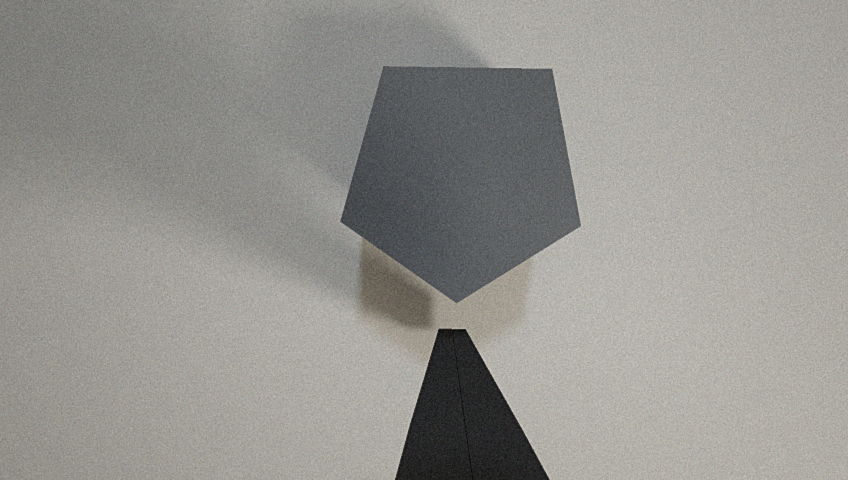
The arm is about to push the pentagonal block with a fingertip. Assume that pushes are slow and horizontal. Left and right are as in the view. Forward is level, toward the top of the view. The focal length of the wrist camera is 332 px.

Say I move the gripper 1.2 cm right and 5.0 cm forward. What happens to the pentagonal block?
It slides, and turns counterclockwise by about 10° (seen from above).

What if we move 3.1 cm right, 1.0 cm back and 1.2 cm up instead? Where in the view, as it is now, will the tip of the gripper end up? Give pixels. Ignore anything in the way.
[538, 388]
